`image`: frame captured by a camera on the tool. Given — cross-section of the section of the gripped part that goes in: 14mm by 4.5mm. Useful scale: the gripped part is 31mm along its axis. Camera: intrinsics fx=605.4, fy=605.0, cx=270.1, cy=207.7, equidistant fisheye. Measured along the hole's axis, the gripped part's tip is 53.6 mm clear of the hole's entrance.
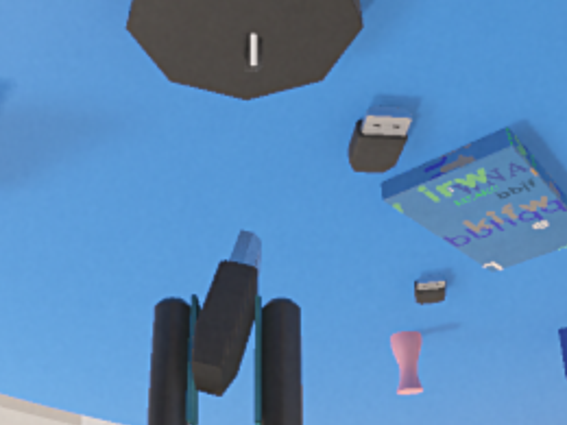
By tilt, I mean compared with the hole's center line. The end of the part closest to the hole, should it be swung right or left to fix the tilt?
It should be swung left.
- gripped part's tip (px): (251, 253)
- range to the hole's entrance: 15.4 cm
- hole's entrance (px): (253, 53)
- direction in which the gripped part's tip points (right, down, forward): [0.23, -0.68, 0.69]
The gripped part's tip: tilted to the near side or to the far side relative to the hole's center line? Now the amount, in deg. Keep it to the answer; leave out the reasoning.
16° to the far side
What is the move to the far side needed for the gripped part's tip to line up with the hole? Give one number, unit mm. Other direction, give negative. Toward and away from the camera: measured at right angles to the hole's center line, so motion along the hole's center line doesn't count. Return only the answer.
-3
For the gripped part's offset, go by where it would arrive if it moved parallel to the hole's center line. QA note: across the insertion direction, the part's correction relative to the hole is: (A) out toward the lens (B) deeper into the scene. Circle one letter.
A
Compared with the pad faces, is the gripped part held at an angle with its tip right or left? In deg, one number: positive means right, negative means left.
+14
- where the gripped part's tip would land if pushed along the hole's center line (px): (253, 61)
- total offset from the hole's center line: 3 mm
